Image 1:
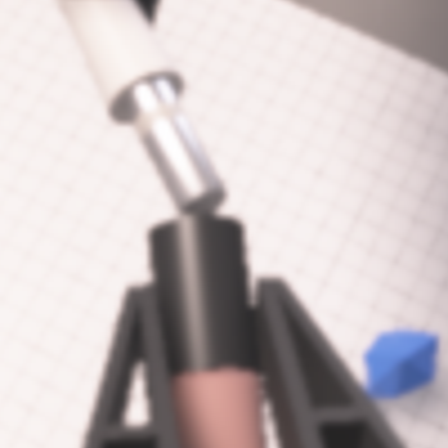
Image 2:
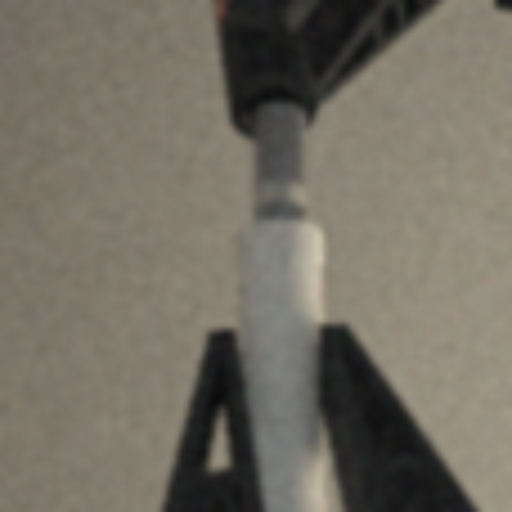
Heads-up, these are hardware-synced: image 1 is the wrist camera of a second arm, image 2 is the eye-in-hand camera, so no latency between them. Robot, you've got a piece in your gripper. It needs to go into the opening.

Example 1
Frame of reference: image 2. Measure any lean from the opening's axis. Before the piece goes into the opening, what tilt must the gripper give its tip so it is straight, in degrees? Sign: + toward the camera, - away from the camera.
-19°
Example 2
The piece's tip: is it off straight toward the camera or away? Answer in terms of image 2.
Toward, by 19°.
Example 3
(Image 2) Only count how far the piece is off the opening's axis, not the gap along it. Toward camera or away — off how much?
1.2 mm toward the camera.
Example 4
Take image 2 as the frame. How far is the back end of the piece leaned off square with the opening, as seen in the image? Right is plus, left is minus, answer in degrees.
-9°
